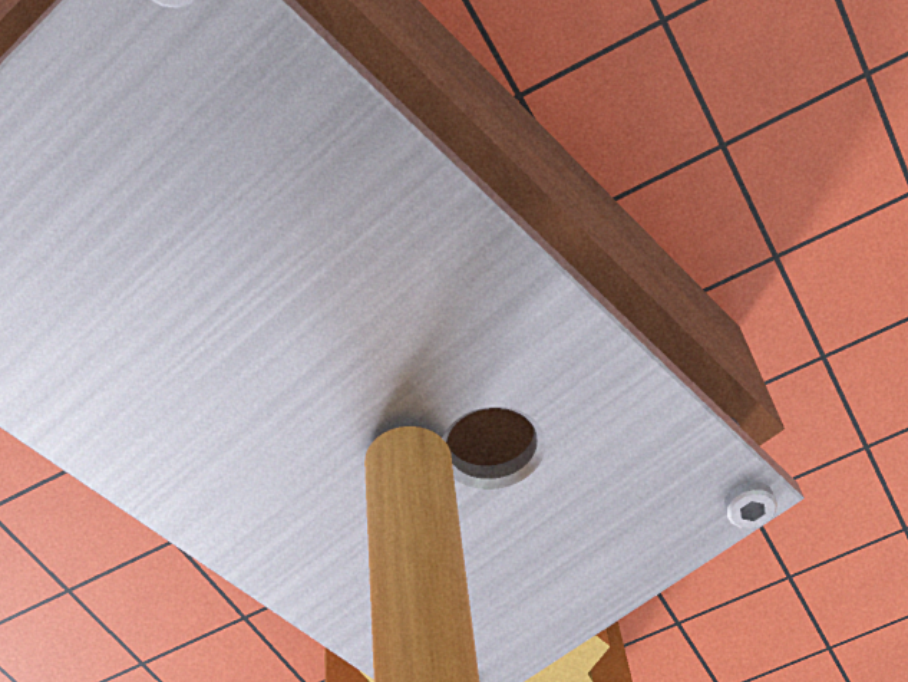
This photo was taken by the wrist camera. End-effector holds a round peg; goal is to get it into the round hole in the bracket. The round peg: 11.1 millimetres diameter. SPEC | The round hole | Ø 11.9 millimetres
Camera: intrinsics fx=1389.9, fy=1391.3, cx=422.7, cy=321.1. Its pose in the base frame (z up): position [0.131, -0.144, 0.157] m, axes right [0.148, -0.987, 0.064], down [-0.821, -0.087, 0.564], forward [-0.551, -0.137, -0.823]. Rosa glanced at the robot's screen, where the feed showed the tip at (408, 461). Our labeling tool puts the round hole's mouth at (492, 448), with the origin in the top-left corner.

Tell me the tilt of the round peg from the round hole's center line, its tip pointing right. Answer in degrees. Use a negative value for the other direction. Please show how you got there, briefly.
Tip at (408, 461)
30 mm back along its center line: (422, 633)
If it were straight, that would be at (423, 638)
The difference has a component of 0.1 px right
At about 9.12 px/mm, that's 0.1 / 9.12 = 0.0 mm
Its tail end leans asin(0.0 / 30) = 0° that way
Final answer: 0

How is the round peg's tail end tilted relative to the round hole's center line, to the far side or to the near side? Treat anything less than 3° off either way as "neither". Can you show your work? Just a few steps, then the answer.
If it were straight, the round peg would be seen about 40° from end-on
It's seen about 39° from end-on
Its tail end leans 40 - 39 = 1° to the near side, so its tip points to the far side
Final answer: neither

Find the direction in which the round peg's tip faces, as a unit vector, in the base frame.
[-0.02, -0.01, -1.00]

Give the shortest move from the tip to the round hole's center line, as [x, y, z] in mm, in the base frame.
[1.9, -10.8, 0.0]

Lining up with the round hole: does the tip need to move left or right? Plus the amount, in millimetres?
10.9 mm right

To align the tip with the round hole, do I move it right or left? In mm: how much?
10.9 mm right

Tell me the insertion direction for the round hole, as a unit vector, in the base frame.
[0.00, 0.00, -1.00]

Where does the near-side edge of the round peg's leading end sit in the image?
(403, 426)

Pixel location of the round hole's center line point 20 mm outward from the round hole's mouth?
(510, 558)

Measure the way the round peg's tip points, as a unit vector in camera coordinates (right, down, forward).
[-0.06, -0.55, 0.84]

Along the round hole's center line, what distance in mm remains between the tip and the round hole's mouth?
1.4 mm

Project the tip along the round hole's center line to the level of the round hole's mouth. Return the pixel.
(407, 453)

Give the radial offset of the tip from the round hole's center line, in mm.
11.0
